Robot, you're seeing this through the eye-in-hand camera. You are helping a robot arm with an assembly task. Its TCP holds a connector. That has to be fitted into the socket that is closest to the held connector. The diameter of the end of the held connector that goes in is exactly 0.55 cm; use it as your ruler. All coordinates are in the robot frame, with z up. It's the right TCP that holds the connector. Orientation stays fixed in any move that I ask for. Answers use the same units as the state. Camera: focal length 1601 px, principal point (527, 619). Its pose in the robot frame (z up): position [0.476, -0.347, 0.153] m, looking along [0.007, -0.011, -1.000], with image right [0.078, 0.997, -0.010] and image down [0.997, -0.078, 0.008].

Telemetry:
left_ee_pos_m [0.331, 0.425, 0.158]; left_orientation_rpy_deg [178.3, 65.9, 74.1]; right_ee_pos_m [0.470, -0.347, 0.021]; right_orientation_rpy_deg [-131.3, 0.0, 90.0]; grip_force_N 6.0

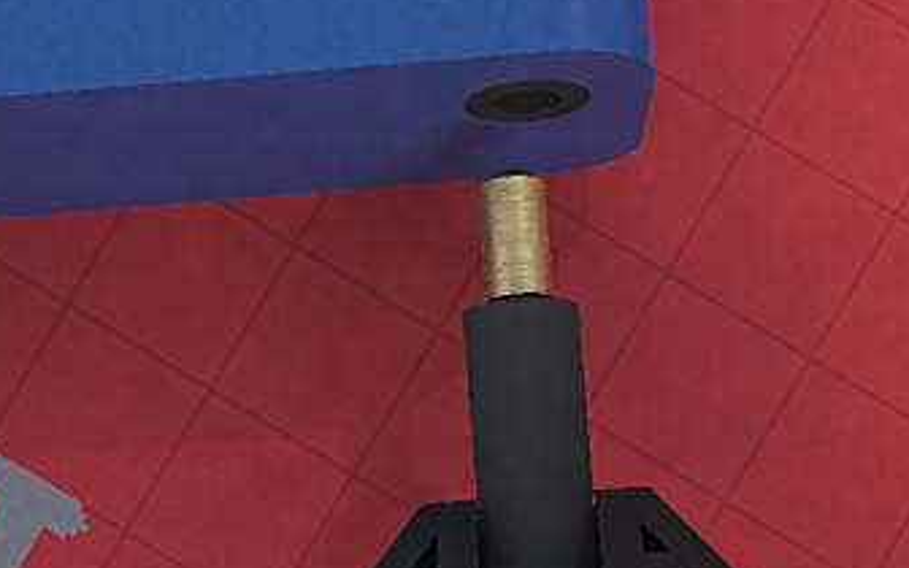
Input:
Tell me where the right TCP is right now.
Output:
[0.470, -0.347, 0.021]

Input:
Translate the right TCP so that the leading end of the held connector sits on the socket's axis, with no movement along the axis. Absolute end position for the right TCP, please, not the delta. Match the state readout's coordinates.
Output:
[0.470, -0.345, 0.022]

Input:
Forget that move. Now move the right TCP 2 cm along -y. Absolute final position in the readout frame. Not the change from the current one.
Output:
[0.470, -0.367, 0.021]
